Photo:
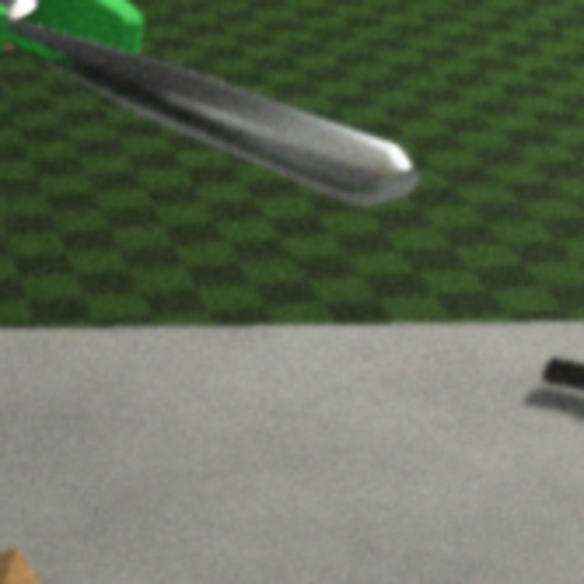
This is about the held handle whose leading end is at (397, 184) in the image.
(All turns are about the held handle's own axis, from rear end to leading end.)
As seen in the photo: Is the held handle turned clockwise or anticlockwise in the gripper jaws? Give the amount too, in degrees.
23° anticlockwise

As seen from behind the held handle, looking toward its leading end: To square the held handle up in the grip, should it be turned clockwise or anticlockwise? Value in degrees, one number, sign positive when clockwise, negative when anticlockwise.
-23

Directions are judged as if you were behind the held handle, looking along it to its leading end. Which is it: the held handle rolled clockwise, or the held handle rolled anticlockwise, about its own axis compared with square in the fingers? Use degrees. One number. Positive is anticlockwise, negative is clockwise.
-23

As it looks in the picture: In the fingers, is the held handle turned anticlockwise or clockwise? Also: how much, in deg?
23° anticlockwise
